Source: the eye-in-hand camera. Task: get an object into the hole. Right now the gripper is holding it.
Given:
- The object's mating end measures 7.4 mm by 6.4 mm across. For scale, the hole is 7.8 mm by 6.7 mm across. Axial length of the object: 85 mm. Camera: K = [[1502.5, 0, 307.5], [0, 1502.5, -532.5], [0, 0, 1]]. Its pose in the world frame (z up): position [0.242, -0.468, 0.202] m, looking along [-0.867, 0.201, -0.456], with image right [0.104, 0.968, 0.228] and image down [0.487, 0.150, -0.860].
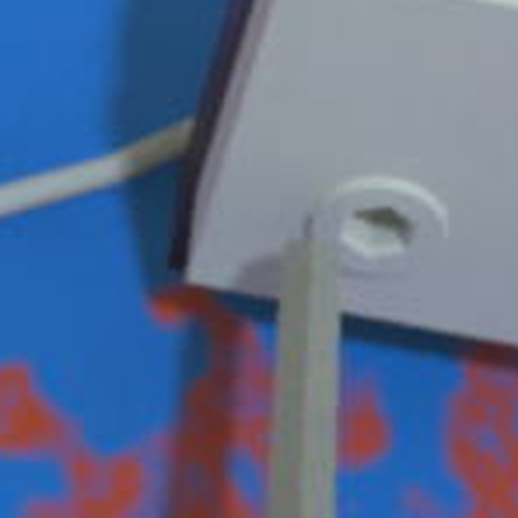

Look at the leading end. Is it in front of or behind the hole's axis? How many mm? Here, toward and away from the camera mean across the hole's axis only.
in front, 2 mm

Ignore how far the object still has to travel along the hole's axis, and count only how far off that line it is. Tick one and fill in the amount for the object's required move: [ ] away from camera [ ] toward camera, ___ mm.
Away from camera, 2 mm

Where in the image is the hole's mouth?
(378, 232)

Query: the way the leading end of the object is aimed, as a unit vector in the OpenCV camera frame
[0.04, -0.46, 0.89]

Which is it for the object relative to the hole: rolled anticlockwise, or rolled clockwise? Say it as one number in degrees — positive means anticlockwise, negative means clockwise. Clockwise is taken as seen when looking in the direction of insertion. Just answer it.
12

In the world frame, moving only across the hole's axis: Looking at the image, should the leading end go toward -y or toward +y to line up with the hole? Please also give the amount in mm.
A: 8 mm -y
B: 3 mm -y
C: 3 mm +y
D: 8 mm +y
D

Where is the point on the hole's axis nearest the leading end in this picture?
(378, 267)

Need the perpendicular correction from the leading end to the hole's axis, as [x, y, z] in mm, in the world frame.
[1.2, 7.7, -0.4]

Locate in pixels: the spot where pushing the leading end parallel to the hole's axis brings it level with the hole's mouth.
(313, 217)

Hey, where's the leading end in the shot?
(311, 252)

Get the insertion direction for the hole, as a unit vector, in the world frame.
[-0.99, 0.15, 0.00]

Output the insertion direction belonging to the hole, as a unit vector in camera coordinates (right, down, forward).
[0.04, -0.46, 0.89]

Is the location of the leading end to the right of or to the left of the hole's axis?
left

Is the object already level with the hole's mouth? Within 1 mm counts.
no

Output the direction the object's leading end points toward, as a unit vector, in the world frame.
[-0.99, 0.15, 0.00]

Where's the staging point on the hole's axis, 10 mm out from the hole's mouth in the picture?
(378, 315)
